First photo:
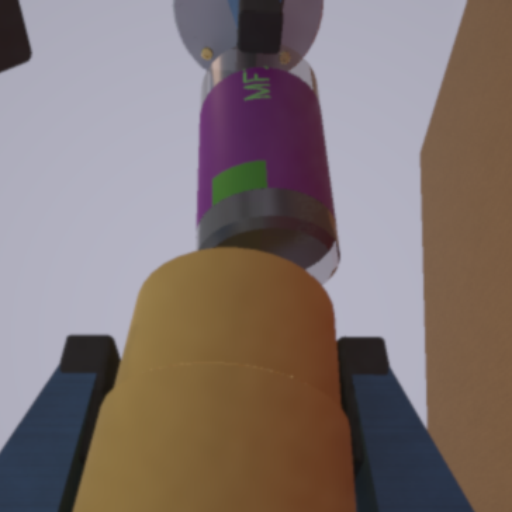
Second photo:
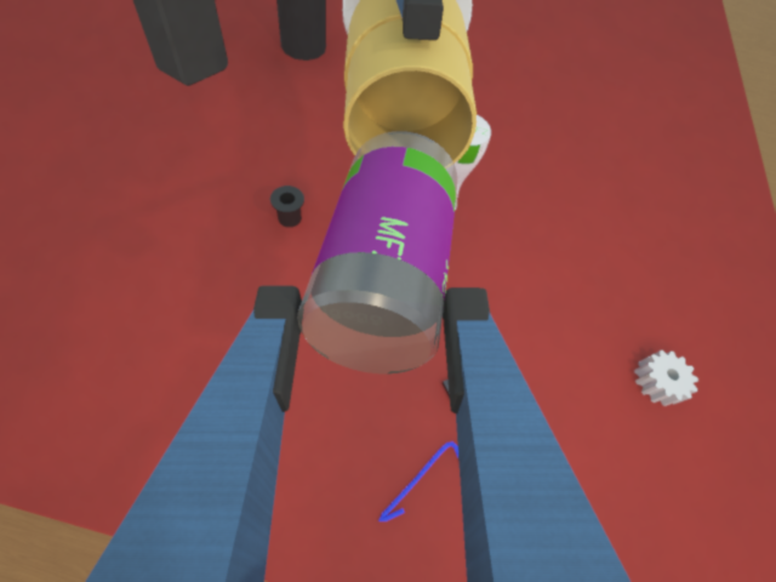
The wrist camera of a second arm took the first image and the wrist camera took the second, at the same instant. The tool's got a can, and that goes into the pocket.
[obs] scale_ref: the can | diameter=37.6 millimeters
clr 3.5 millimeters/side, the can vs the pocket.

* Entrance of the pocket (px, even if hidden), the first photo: (235,320)
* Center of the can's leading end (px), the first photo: (267,270)
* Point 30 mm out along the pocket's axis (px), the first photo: (242,237)
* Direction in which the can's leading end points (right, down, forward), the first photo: [0.02, 0.88, -0.47]
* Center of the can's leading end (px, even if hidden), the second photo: (404,176)
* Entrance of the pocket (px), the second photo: (409,130)
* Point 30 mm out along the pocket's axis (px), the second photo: (412,189)
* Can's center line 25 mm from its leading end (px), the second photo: (393,224)
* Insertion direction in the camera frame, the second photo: [0.00, -0.84, 0.54]
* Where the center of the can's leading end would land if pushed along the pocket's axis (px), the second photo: (403,146)
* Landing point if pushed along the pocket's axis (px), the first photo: (265,317)
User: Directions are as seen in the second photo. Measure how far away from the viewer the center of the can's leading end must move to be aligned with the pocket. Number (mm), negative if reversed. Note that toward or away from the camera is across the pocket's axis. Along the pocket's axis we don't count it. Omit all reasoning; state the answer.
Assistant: -7.1
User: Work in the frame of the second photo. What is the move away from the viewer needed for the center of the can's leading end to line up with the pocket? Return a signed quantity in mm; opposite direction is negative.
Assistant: -7.1
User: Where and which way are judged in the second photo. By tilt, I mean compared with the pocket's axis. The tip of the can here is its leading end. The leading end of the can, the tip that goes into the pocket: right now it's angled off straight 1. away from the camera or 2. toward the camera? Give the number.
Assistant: 1
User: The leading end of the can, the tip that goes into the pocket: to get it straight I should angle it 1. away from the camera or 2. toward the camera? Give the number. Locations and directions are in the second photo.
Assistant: 2
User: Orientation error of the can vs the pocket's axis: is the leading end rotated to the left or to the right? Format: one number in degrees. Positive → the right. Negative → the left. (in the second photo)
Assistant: 9.2
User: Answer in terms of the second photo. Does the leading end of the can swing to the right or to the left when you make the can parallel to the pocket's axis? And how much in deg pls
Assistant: 9.2 deg left
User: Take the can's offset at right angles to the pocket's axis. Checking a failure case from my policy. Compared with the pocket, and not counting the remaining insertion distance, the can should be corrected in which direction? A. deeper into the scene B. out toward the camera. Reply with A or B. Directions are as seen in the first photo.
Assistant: A
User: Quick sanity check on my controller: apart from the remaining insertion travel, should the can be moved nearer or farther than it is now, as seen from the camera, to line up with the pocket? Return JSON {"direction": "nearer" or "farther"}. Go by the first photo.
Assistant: {"direction": "farther"}
